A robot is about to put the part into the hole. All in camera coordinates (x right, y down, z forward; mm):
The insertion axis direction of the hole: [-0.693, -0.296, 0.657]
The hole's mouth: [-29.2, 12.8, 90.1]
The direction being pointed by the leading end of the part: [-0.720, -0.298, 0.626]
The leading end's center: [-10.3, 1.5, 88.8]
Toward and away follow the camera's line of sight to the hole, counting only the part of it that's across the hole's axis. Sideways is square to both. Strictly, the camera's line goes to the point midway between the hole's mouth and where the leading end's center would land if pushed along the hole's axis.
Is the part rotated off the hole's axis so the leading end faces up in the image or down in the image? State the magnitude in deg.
1.0° down

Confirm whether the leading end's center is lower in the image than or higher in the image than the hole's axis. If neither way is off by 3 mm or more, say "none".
Higher

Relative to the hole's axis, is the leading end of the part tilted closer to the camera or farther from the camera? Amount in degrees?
2.1° closer

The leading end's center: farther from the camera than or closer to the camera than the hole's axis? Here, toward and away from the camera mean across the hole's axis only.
Farther
